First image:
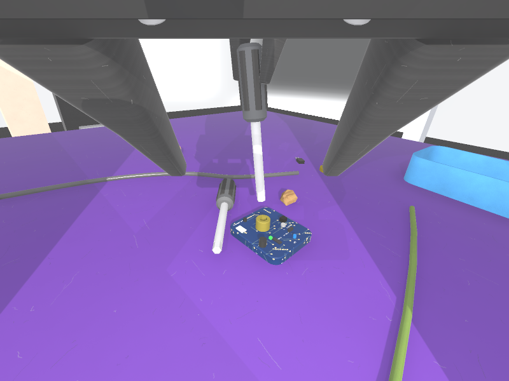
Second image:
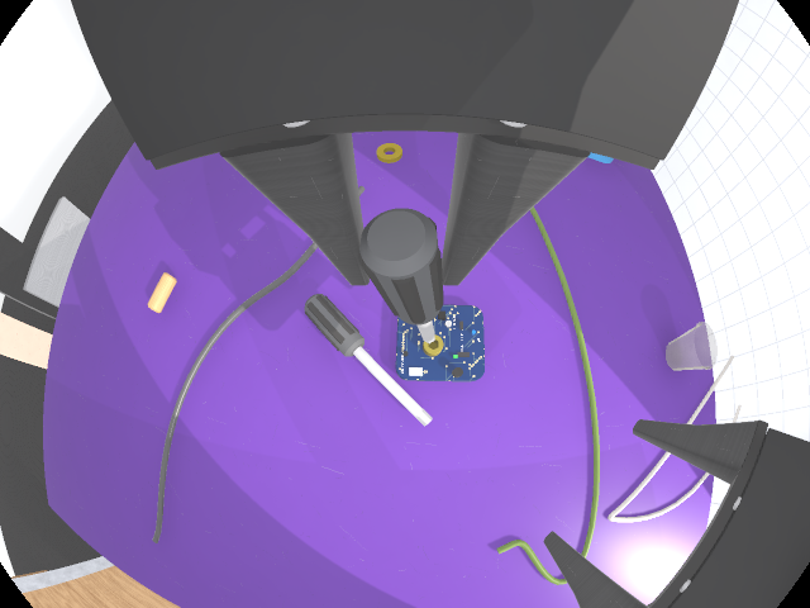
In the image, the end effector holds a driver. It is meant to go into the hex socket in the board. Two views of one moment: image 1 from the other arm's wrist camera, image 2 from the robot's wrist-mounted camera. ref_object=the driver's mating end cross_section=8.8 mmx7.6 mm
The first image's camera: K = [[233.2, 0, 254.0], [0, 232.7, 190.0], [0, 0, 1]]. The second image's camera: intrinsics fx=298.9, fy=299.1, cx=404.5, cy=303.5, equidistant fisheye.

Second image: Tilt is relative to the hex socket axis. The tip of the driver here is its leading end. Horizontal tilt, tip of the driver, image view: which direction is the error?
Right
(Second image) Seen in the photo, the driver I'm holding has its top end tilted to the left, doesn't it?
Yes
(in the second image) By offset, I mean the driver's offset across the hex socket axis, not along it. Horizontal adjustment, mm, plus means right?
4.8 mm
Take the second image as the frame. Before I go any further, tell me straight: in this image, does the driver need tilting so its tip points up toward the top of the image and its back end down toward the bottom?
No
